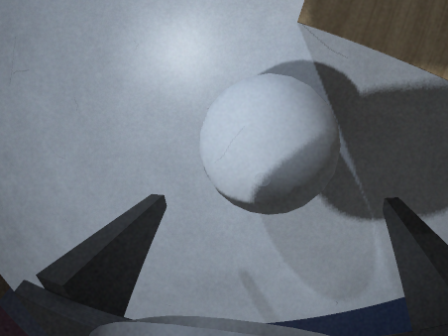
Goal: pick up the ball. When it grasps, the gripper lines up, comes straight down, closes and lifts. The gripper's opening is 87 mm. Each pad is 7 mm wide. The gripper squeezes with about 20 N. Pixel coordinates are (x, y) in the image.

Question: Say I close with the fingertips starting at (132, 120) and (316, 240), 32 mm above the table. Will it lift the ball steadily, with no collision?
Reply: No.
